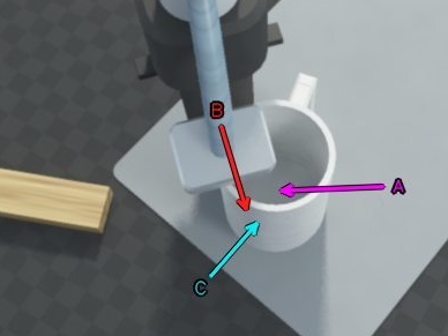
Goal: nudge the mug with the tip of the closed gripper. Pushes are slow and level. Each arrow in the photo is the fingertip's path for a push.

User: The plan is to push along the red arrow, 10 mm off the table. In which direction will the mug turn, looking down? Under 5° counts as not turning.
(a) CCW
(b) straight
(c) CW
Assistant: a
